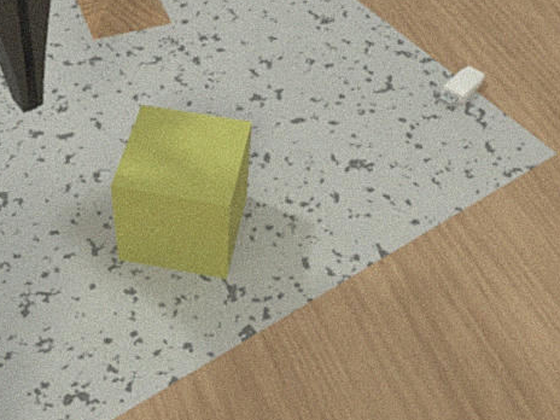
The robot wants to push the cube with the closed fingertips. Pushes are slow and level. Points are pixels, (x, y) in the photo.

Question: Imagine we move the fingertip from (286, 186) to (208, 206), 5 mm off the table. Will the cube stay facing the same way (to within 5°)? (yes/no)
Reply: no
